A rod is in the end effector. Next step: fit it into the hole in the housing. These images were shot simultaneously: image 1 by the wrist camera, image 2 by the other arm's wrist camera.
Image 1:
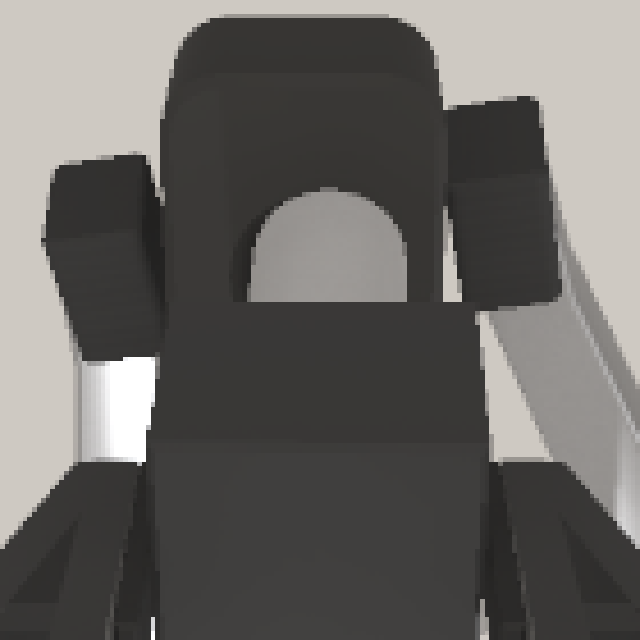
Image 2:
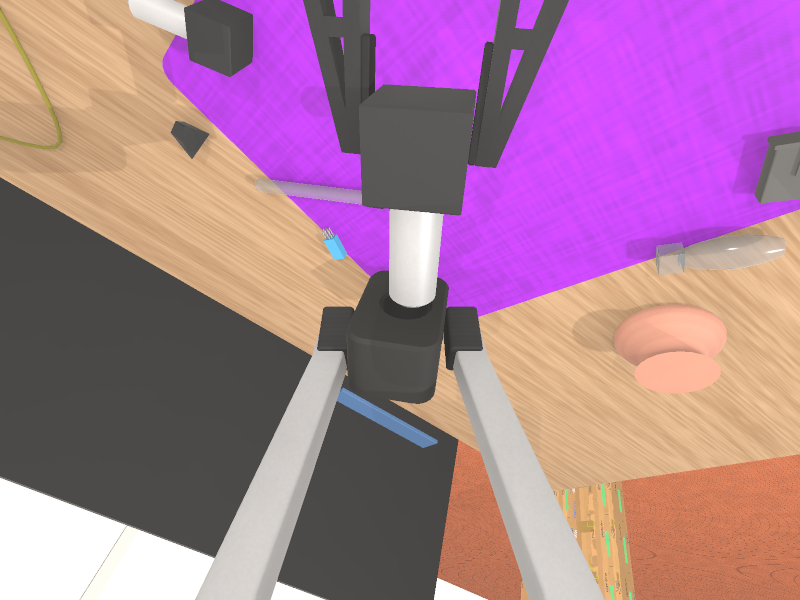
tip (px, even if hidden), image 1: (330, 252)
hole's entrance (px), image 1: (314, 277)
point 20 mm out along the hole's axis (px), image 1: (313, 368)
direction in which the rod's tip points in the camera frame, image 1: [0.02, -0.55, 0.84]
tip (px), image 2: (411, 297)
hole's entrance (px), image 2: (405, 303)
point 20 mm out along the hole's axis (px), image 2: (410, 241)
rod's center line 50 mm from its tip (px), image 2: (421, 118)
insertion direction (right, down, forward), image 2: [-0.05, 0.83, 0.56]
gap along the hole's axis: 0 mm
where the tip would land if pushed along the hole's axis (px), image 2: (411, 299)
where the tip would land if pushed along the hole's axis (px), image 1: (330, 250)
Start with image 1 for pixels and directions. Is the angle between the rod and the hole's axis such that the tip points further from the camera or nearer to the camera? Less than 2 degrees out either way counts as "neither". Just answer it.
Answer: nearer
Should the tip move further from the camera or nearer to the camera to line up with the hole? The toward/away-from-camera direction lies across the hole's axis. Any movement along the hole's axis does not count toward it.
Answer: further
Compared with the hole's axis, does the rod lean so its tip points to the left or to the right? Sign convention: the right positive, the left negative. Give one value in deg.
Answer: +1
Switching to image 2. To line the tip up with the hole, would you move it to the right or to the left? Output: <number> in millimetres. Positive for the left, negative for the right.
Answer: +2
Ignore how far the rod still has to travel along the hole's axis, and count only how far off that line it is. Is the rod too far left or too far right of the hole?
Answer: right
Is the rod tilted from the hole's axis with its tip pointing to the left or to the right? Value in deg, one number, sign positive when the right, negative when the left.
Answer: +1
